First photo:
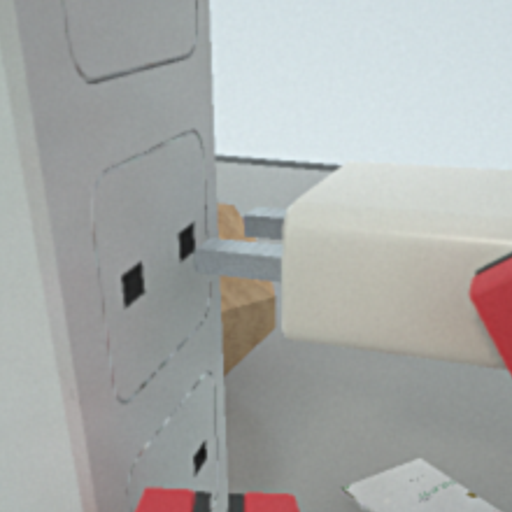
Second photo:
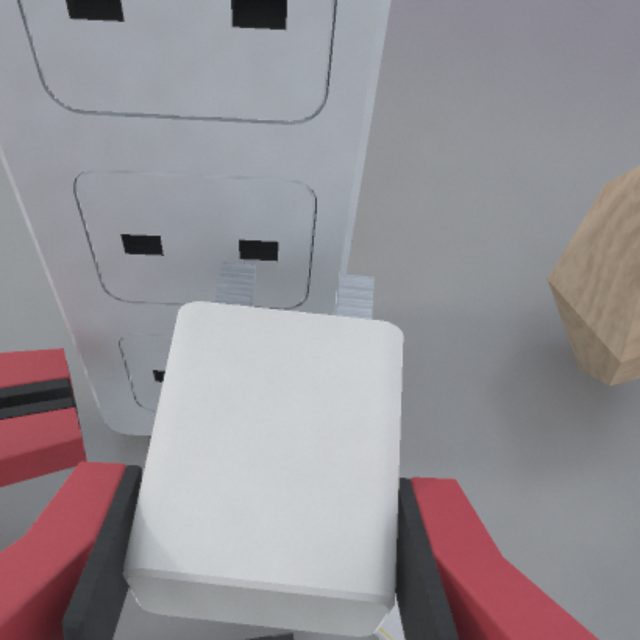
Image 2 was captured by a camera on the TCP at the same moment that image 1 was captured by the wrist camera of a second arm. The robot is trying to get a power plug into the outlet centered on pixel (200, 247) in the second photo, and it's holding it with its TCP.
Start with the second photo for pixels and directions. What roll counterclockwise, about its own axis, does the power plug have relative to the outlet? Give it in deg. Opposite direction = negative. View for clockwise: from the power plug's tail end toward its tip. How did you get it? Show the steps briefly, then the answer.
Across its tip, its midline runs from [223, 266] to [372, 282]
Matched to the outlet, that would run from [223, 267] to [372, 282]
So it's rolled about 0°
Answer: 0

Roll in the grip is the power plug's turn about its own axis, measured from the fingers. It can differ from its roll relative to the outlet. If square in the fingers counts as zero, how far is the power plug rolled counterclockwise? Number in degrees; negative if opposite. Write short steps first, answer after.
Across its tip, its midline runs from [223, 266] to [372, 282]
Square in the fingers, that would run from [223, 266] to [372, 282]
So it's rolled about 0°
Answer: 0

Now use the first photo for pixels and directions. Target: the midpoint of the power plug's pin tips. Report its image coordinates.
[226, 237]

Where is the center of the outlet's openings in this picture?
[162, 261]

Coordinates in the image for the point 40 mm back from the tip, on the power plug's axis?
[453, 258]

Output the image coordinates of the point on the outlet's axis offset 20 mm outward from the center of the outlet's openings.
[281, 271]

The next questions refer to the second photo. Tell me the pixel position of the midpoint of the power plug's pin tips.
[297, 274]

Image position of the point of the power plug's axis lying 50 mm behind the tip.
[268, 519]

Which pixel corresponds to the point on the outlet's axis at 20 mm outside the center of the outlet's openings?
[190, 333]

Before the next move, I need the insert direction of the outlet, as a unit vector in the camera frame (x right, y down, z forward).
[0.03, -0.89, 0.45]

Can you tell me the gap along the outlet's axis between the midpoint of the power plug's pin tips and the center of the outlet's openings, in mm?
4.6 mm

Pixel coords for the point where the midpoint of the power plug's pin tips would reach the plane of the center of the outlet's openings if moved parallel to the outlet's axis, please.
[298, 256]

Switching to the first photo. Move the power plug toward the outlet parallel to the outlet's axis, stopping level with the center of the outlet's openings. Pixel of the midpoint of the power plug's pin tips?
[202, 235]
